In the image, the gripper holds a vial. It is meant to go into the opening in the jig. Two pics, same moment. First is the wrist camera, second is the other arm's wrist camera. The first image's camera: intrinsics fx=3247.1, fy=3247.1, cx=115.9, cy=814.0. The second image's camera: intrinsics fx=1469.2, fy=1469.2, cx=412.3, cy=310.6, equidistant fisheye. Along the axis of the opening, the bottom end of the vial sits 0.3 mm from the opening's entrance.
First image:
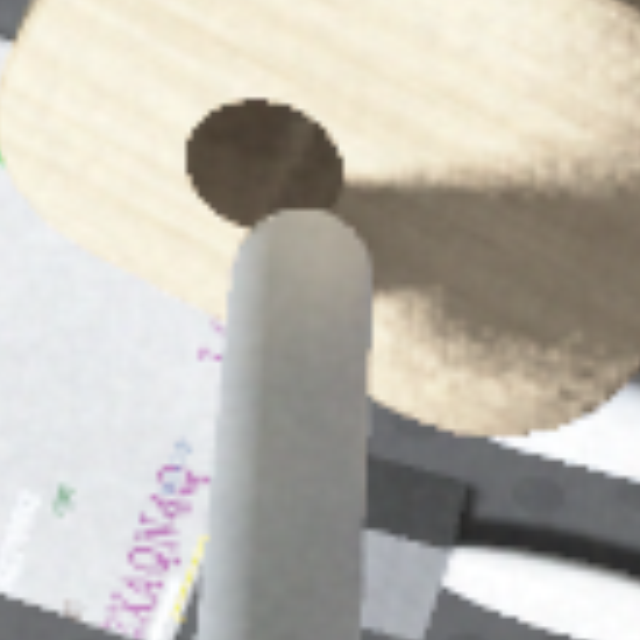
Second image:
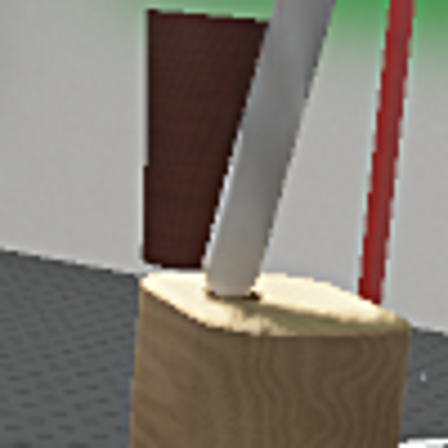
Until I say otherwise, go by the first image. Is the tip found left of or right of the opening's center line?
Right

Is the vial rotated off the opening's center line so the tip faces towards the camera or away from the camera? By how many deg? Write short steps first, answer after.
Tip at (303, 242)
30 mm back along its center line: (285, 536)
If it were straight, that would be at (209, 566)
The difference has a component of 45.8 px towards the camera
At about 12.77 px/mm, that's 45.8 / 12.77 = 3.6 mm
Its back end leans asin(3.6 / 30) = 7° that way, so its tip points away from the camera
Answer: Away, 7 degrees

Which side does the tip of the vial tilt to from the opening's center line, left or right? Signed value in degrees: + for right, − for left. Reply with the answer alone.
-7

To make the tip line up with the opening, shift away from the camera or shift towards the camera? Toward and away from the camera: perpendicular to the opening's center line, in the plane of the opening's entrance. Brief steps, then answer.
The first image: tip at (303, 242), opening at (264, 167)
The second image: tip at (224, 297), opening at (233, 293)
Let g be the gap along the axis, d the offset away from the first image's camera, and s the offset to the right in the first image
s ≈ 3.7 mm
In the first image it looks 3.7 mm out along the axis: 0.61 g + 0.79 d - 0.01 s = 3.7
In the second image it looks -0.7 mm out along the axis: 0.98 g - 0.11 d - 0.15 s = -0.7
Solving: g = 0.4 mm, d = 4.5 mm
Answer: Towards
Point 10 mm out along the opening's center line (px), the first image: (233, 267)
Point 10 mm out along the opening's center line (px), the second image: (239, 231)
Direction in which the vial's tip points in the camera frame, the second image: [-0.28, 0.94, 0.18]
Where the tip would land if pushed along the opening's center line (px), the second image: (224, 299)
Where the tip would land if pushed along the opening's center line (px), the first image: (304, 239)
